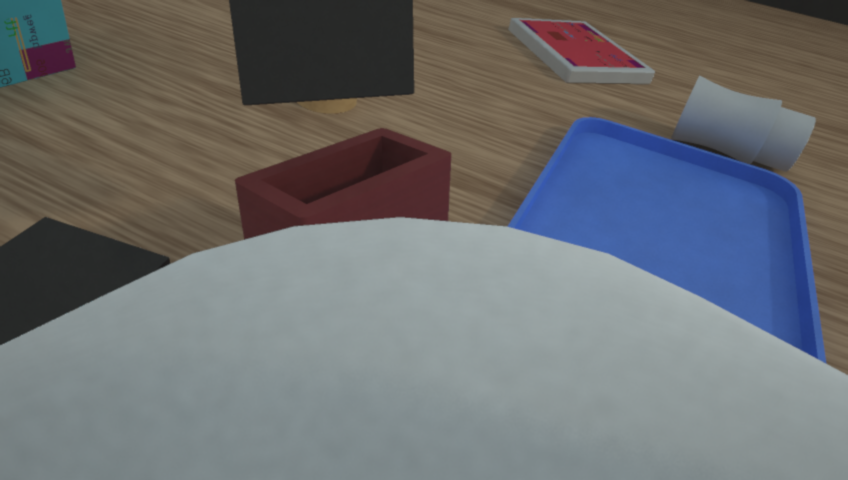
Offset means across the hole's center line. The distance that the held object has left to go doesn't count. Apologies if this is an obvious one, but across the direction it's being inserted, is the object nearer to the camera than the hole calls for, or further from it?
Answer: further
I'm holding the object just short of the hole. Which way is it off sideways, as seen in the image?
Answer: Left.
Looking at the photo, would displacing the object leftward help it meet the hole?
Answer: No
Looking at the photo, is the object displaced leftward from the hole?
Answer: Yes
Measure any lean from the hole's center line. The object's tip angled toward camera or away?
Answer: toward
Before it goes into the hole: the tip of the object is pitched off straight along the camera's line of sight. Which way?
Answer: Toward the lens
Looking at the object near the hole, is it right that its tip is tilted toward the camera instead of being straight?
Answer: Yes
